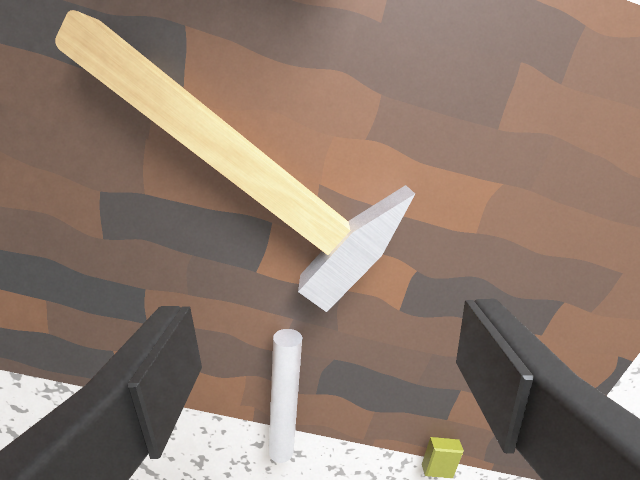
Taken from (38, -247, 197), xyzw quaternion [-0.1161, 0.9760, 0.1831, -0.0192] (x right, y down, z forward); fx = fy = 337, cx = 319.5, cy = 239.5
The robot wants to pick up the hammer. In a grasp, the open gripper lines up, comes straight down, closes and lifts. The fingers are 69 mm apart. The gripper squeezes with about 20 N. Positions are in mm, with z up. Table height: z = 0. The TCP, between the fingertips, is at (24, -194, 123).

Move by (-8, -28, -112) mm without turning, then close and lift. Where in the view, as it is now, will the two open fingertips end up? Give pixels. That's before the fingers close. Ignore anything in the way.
(288, 169) and (414, 166)

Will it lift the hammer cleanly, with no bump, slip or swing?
No

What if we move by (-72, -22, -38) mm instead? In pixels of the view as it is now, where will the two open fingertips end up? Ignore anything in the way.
(436, 261) and (628, 257)

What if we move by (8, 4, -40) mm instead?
(211, 276) and (394, 271)

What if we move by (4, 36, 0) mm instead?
(171, 431) and (401, 428)
